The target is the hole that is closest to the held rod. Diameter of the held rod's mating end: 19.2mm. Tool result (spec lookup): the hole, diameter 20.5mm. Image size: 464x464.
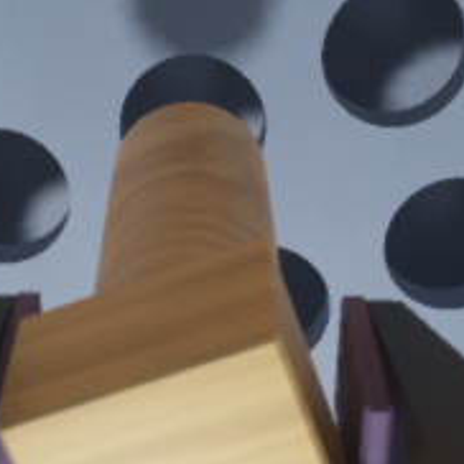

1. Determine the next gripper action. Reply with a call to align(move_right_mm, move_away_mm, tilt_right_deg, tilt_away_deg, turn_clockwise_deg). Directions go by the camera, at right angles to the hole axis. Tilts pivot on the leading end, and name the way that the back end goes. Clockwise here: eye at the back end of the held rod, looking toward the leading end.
align(0.3, 0.5, 0, 0, 0)
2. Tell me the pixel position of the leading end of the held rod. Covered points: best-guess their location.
(189, 174)
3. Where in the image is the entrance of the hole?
(192, 127)
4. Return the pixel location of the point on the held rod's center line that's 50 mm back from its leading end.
(187, 348)
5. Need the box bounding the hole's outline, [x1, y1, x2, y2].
[119, 54, 266, 197]
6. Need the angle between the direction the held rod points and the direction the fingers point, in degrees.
0°
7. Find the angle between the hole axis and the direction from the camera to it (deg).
17°
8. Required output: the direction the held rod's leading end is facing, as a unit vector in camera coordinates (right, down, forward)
[0.02, -0.47, 0.88]
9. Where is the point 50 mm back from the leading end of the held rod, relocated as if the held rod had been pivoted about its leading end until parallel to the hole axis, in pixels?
(185, 349)
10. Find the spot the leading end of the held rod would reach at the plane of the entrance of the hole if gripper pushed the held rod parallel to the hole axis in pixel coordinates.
(190, 124)
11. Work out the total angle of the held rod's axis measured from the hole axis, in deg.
0°
